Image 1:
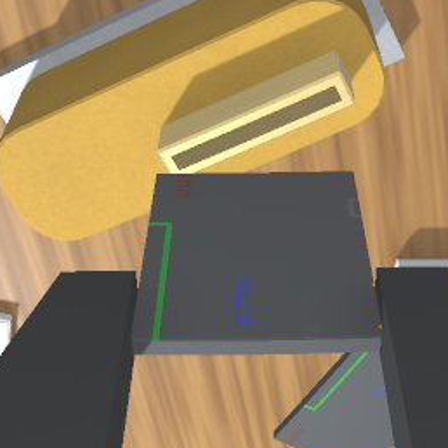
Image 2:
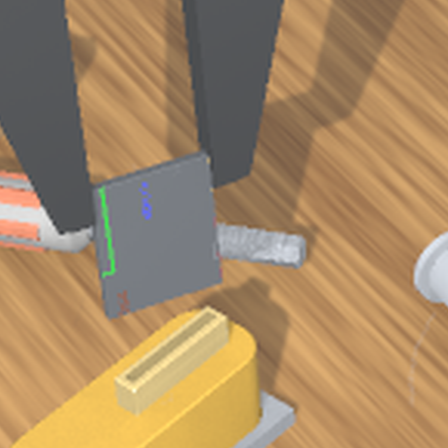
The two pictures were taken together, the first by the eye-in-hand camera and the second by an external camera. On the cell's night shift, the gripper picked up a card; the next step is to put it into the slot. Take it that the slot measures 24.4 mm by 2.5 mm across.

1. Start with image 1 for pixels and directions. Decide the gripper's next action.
Twist the card 25° counterclockwise, as seen from its tail end. Then guide it straight in.
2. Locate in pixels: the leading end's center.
[255, 179]
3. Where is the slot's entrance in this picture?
[255, 129]
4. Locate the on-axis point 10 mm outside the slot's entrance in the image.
[256, 166]
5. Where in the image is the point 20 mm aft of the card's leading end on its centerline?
[256, 274]
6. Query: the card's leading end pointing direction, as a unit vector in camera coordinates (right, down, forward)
[0.00, -0.39, 0.92]
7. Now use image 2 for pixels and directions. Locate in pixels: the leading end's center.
[164, 298]
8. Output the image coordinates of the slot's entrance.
[170, 346]
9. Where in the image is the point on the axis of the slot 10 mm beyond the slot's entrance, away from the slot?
[166, 309]
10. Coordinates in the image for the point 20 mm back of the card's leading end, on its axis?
[154, 219]
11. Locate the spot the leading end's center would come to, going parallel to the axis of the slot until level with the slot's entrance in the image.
[170, 347]
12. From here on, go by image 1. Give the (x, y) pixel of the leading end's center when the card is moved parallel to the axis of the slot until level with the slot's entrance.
[254, 129]
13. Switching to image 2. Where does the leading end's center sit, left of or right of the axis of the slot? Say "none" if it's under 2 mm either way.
none
